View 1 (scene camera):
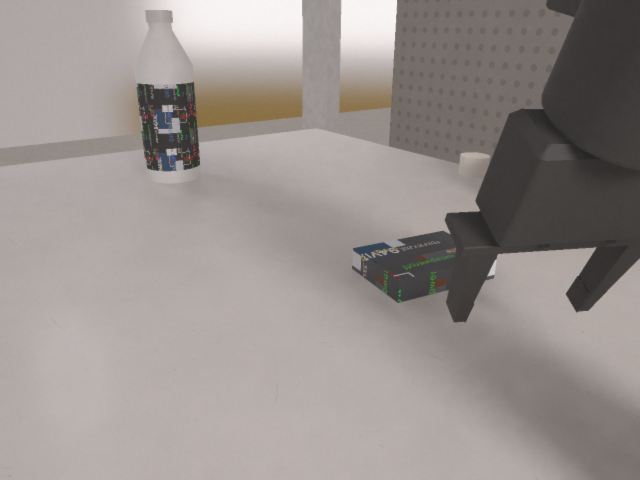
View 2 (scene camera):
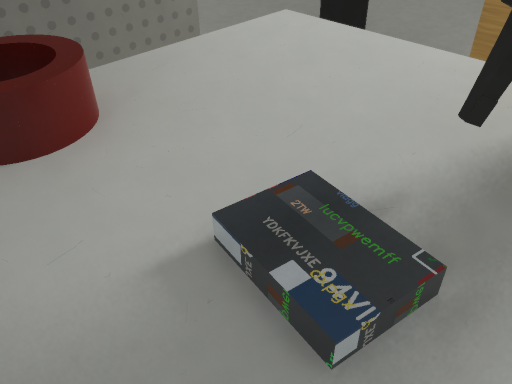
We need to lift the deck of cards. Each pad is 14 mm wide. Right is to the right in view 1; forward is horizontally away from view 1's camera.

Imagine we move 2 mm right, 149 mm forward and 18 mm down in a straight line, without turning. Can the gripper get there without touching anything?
No
